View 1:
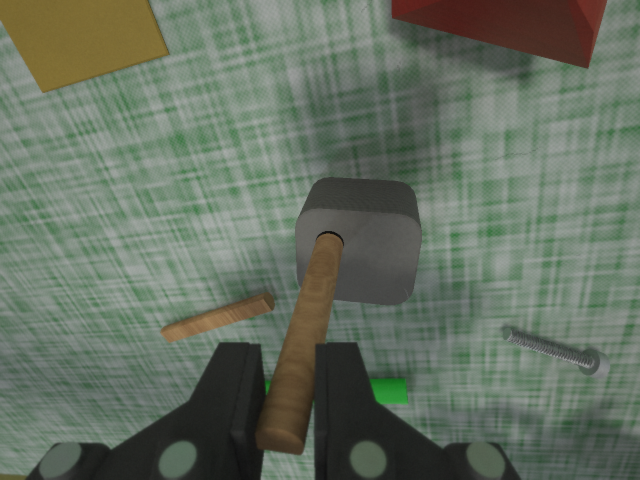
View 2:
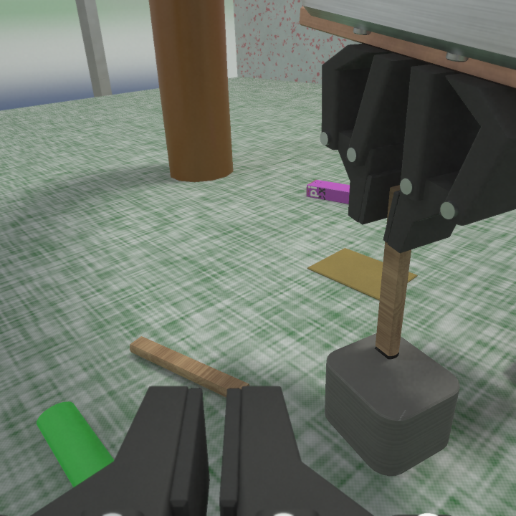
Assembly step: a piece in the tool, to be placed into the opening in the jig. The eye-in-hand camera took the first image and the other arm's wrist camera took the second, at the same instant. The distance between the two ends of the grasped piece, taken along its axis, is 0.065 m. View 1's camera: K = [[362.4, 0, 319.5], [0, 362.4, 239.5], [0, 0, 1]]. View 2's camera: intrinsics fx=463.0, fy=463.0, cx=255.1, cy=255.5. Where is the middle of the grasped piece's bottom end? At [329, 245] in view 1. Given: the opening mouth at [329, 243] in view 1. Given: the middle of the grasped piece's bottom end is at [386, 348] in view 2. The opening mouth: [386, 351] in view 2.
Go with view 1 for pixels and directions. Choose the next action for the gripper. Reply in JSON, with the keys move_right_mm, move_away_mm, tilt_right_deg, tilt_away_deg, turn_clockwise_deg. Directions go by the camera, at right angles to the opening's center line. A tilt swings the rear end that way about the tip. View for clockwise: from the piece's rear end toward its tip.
{"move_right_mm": 0.0, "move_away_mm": 0.0, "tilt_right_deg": 0, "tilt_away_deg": 0, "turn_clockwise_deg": 0}
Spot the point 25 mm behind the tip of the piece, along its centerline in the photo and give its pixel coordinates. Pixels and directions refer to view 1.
[316, 295]
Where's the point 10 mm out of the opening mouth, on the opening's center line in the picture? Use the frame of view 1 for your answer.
[325, 260]
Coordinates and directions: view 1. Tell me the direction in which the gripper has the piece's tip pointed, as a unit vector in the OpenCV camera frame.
[0.16, -0.51, 0.84]
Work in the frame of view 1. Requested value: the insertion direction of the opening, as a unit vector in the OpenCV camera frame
[0.15, -0.51, 0.85]
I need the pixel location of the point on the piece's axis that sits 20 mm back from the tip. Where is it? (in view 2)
[391, 305]
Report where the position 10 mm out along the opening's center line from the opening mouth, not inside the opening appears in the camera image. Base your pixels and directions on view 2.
[388, 330]
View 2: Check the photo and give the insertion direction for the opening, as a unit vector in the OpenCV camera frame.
[0.04, 0.89, 0.46]
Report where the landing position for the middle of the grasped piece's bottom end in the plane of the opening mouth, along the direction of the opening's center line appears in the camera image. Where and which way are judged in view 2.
[386, 351]
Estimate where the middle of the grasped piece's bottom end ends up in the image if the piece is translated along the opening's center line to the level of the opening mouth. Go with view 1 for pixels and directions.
[329, 243]
